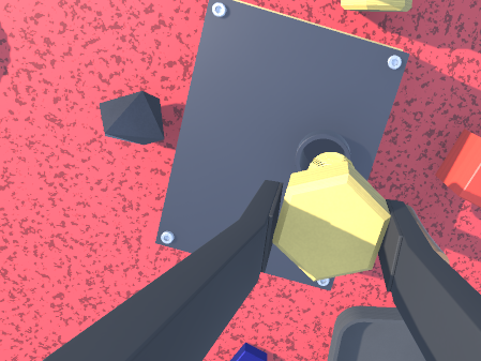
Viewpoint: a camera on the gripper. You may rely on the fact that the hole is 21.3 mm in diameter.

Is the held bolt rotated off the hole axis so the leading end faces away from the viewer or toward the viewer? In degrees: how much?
1 degree toward
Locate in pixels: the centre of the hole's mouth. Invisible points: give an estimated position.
(323, 161)
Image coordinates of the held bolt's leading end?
(331, 174)
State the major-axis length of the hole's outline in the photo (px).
47
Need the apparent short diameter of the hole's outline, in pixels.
45
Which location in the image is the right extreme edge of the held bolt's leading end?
(353, 174)
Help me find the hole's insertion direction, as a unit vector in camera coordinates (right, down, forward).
[0.02, -0.21, 0.98]
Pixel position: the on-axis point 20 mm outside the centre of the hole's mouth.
(322, 176)
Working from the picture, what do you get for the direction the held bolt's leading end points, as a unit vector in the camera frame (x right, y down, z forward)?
[0.02, -0.23, 0.97]
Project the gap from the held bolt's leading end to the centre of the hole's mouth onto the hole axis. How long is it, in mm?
15.7 mm
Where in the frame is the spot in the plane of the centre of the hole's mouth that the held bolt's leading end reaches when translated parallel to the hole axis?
(330, 162)
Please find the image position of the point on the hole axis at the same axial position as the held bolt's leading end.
(322, 173)
